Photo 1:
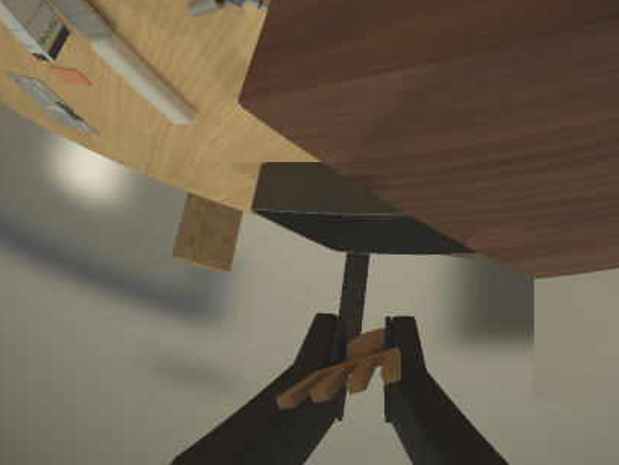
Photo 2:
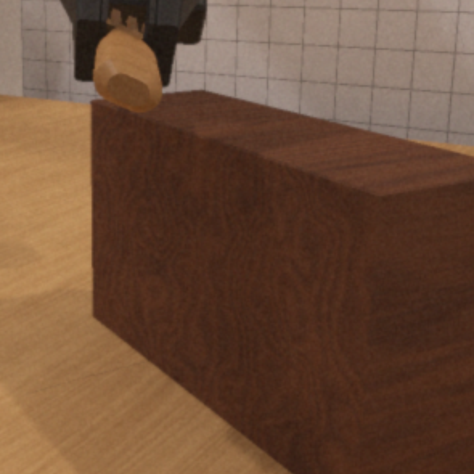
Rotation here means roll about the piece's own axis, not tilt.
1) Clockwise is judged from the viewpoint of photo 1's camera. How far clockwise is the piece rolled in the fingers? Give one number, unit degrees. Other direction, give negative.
-19.9

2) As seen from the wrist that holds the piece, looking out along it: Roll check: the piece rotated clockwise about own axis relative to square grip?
No

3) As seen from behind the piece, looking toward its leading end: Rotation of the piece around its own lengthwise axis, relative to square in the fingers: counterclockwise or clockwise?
Counterclockwise

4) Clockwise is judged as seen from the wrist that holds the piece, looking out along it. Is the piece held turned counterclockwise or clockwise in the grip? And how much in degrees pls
Counterclockwise, 19.9°
